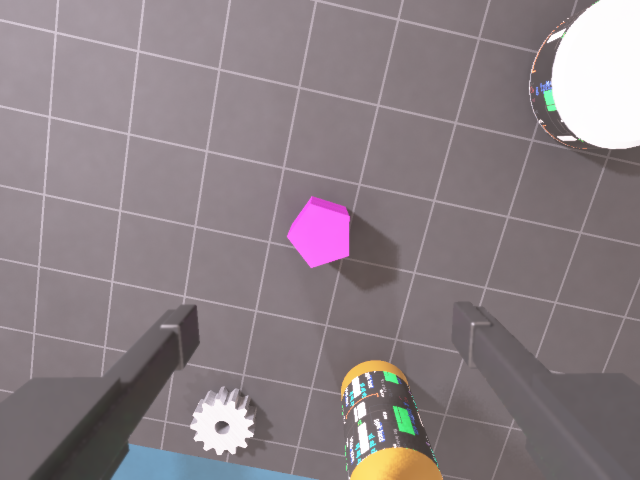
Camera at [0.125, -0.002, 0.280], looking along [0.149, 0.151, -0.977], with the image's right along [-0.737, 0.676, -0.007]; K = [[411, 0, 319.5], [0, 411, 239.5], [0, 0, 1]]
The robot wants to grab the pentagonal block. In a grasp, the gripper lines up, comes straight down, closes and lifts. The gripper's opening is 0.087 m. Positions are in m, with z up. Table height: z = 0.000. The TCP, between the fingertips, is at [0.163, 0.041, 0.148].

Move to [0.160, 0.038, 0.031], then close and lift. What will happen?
It's held firmly, and lifts cleanly.

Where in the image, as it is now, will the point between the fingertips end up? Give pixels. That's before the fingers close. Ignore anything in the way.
[324, 238]

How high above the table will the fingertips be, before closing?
0.031 m

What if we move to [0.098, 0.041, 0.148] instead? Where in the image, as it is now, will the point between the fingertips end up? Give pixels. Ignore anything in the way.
[475, 194]

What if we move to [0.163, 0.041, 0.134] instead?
[324, 307]

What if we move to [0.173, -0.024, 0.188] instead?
[101, 222]

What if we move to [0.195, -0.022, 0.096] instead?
[179, 225]

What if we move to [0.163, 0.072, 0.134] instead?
[378, 363]

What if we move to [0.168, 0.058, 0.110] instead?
[343, 320]

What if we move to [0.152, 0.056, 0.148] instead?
[378, 330]
